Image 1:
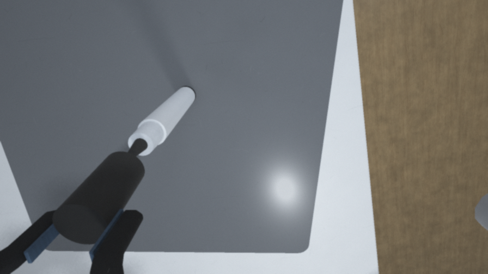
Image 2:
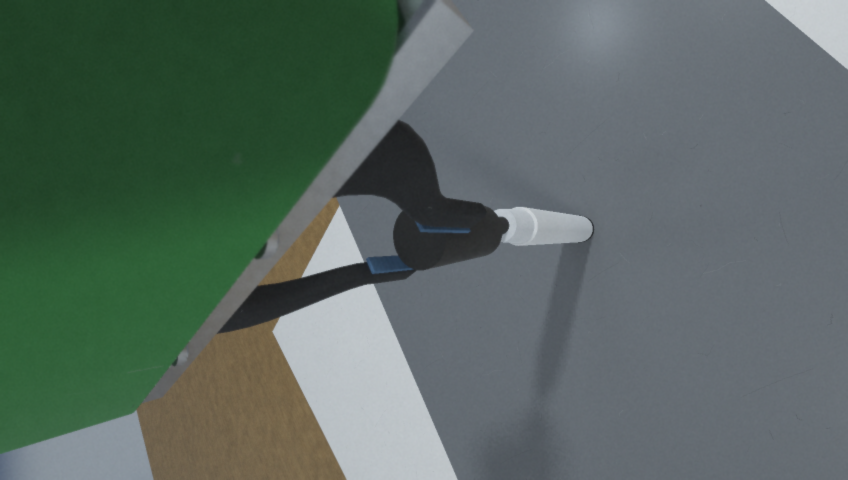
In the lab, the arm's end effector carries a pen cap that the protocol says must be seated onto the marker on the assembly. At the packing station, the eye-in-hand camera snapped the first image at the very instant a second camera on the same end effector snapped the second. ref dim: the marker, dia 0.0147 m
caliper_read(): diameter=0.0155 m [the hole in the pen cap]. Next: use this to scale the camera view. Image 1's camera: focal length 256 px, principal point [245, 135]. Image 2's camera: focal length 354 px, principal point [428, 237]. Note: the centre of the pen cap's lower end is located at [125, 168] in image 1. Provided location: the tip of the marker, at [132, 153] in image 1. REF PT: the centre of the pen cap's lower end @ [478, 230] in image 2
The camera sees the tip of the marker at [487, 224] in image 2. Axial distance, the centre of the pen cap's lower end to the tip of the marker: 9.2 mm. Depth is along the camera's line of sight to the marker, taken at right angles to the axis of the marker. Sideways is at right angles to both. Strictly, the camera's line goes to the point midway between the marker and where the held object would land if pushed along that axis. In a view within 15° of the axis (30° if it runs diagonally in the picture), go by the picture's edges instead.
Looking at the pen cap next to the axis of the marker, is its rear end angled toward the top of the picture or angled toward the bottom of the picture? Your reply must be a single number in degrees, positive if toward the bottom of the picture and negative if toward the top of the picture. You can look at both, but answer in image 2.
3
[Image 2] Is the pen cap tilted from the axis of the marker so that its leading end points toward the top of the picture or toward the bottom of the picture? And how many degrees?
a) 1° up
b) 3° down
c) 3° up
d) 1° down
c
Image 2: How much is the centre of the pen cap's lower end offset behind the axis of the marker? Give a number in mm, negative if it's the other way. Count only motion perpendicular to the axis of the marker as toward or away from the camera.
-1.7
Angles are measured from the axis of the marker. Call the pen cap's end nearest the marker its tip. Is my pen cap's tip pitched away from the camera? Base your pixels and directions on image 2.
Yes.
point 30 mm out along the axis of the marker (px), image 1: [99, 188]
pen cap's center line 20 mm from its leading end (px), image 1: [103, 196]
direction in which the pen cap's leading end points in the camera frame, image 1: [0.00, -0.44, 0.90]
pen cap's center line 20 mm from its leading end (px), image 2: [447, 234]
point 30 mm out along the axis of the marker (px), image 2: [440, 222]
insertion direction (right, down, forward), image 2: [0.61, -0.01, 0.79]
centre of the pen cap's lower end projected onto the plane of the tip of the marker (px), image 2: [491, 231]
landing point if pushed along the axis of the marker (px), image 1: [133, 158]
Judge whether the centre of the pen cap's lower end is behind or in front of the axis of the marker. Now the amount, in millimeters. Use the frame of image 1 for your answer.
2.0 mm behind
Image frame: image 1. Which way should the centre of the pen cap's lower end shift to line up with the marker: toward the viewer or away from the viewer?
toward
